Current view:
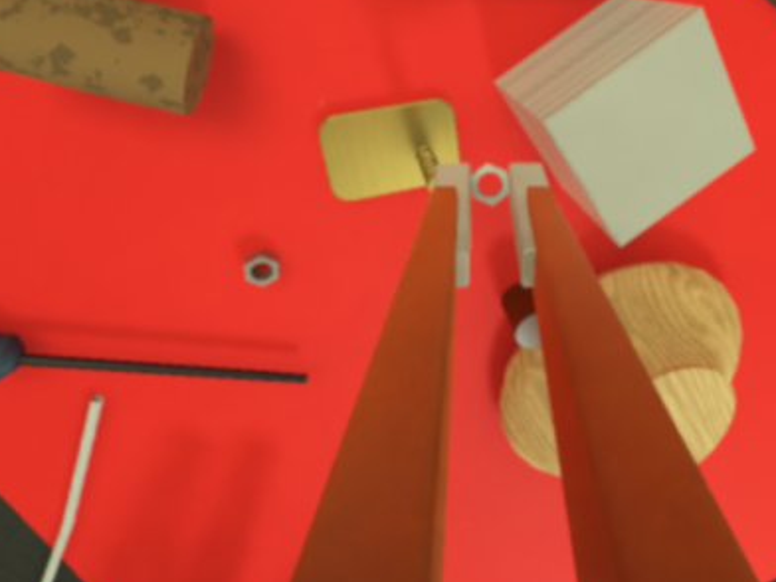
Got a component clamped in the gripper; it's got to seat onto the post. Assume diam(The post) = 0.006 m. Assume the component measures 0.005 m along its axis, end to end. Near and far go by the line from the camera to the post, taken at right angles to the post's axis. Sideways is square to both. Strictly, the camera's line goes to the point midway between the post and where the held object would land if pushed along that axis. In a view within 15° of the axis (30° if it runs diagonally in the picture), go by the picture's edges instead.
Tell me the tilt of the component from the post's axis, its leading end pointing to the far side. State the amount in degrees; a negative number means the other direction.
26
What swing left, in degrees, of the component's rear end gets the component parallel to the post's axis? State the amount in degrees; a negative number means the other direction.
-4
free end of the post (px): (438, 186)
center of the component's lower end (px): (489, 182)
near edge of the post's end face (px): (433, 178)
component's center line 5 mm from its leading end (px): (490, 184)
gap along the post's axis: 5.2 mm
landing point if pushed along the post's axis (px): (484, 174)
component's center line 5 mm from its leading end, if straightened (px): (495, 191)
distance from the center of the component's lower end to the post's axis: 13.2 mm
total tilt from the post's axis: 26°
